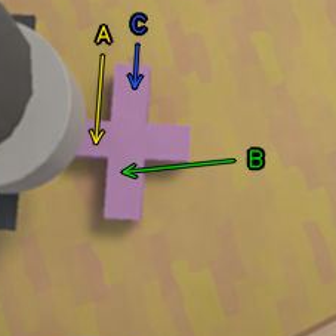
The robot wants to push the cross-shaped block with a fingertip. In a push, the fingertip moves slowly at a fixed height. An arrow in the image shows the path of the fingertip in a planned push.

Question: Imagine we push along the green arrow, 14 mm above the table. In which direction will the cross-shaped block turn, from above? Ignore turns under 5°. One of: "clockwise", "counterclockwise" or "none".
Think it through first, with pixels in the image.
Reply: The push goes from [234, 160] to [123, 172].
In the image, it goes mostly left.
The center of mass is at [128, 142].
The push's line passes below the center of mass.
Pushing left, below the center of mass, turns it clockwise.
Answer: clockwise
